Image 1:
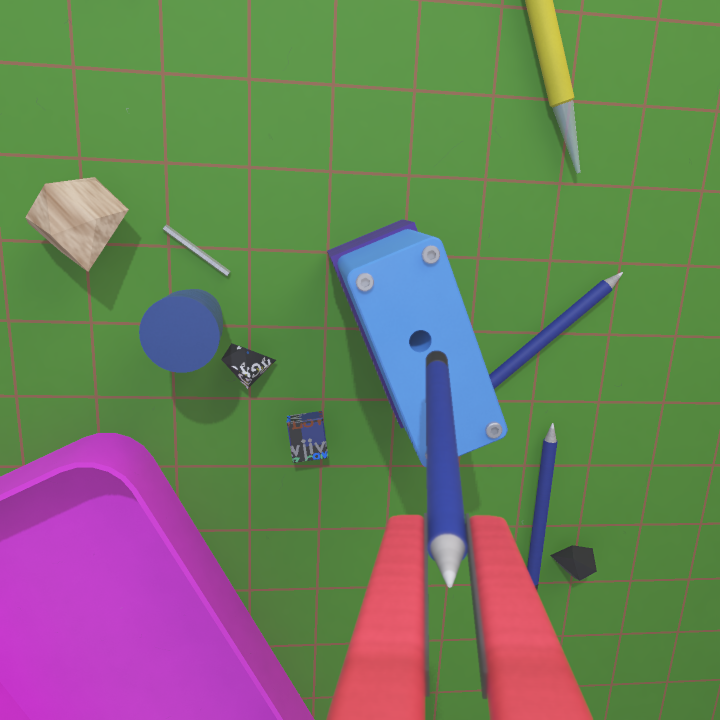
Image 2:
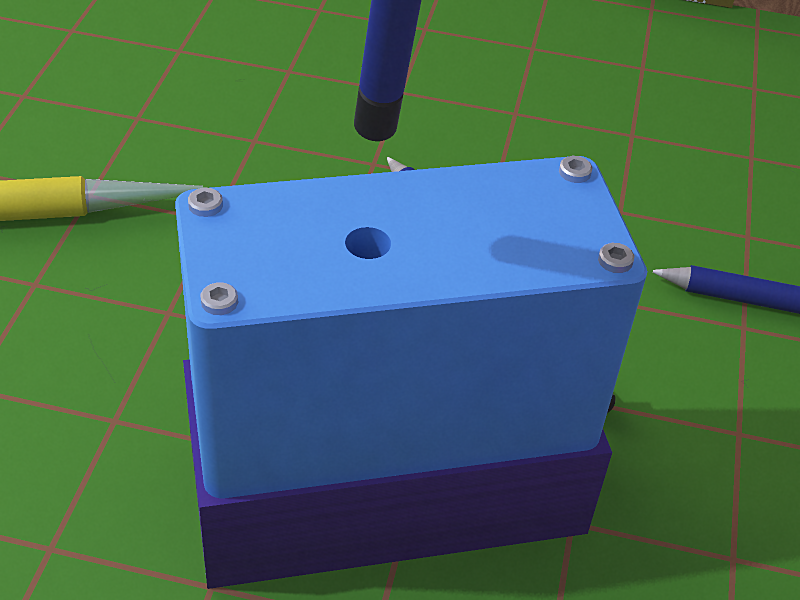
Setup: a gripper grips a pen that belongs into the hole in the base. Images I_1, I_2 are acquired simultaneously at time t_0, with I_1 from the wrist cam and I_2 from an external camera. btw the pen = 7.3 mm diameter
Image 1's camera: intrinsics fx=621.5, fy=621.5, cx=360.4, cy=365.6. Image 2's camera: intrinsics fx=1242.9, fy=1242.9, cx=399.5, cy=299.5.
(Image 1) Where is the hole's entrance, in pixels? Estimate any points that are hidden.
(420, 341)

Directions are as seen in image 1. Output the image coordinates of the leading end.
(436, 359)

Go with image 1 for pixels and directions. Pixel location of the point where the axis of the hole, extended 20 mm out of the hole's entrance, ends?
(432, 354)

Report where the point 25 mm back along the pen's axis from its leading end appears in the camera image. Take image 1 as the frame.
(438, 390)

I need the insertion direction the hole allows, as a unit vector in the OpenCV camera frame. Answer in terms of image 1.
[-0.11, -0.27, 0.96]

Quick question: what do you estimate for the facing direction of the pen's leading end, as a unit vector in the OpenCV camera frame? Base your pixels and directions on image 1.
[0.09, -0.36, 0.93]

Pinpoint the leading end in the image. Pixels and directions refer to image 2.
(374, 127)

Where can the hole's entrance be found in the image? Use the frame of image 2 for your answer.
(368, 242)

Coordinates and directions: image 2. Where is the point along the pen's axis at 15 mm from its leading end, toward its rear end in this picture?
(385, 67)

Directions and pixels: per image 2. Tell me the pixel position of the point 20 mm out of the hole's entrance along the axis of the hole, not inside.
(373, 157)

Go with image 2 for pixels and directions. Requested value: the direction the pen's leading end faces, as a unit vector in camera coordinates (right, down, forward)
[-0.12, 0.52, 0.84]

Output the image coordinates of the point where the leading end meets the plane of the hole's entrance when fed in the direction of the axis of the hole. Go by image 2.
(368, 242)

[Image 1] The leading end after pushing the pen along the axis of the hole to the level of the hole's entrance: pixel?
(420, 341)

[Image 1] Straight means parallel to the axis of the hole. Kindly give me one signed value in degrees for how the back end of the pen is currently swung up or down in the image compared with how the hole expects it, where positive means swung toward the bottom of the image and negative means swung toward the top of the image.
+6°

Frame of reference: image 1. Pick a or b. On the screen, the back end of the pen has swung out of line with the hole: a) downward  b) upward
a

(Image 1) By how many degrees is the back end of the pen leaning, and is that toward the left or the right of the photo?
11°, toward the left.

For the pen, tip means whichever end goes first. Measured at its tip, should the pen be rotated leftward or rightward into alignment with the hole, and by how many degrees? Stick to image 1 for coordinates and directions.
Leftward, 11°

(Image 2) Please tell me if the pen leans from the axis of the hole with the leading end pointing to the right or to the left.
left

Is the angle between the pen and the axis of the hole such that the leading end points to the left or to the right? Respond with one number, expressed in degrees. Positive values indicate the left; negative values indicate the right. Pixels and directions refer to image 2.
4
